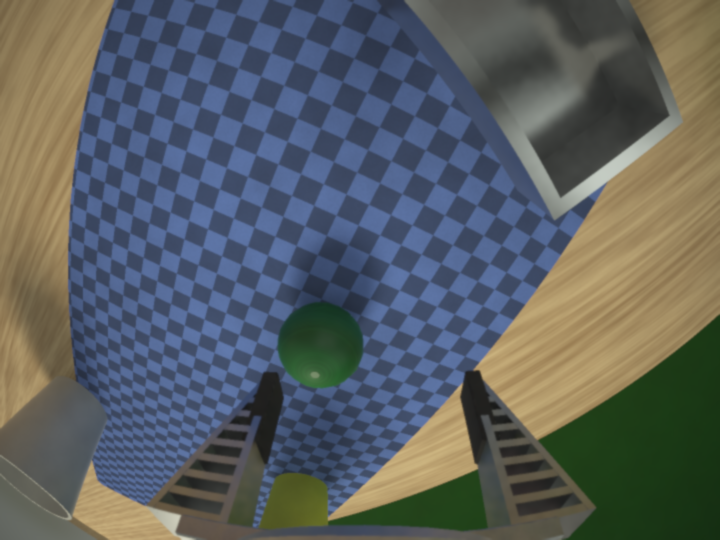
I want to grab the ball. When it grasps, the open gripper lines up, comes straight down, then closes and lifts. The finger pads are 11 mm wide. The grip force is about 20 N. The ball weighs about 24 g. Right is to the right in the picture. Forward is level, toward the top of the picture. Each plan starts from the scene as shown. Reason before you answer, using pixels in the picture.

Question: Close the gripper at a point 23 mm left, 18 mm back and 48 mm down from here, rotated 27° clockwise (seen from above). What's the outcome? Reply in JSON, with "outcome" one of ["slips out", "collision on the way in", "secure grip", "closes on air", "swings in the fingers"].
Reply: Open fingertips: [262, 315] and [383, 362]
Their height above the table: 24 mm
Way in: clear.
The fingers overlap it by 18 mm from their tips.
Width at the pads: 41 mm
Once gripped, the pads press on it about 10° from head-on.
Weight: about 24 g
Center of mass: [320, 345], 6 mm horizontally from the middle of where it's gripped
The pads can hold that.
Answer: {"outcome": "secure grip"}

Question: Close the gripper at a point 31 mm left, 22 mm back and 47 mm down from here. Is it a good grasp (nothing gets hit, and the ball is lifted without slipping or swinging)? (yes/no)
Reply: Open fingertips: [246, 345] and [373, 346]
Their height above the table: 25 mm
Way in: clear.
The fingers overlap it by 17 mm from their tips.
Width at the pads: 40 mm
Once gripped, the pads press on it about 10° from head-on.
Weight: about 24 g
Center of mass: [320, 345], 2 mm horizontally from the middle of where it's gripped
The pads can hold that.
Answer: yes

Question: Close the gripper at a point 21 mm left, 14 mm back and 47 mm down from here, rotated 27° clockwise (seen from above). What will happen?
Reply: Open fingertips: [264, 309] and [386, 358]
Their height above the table: 25 mm
Way in: clear.
The fingers overlap it by 17 mm from their tips.
Width at the pads: 39 mm
Once gripped, the pads press on it about 15° from head-on.
Weight: about 24 g
Center of mass: [320, 345], 10 mm horizontally from the middle of where it's gripped
The pads can hold that.
Answer: It's held firmly, and lifts cleanly.
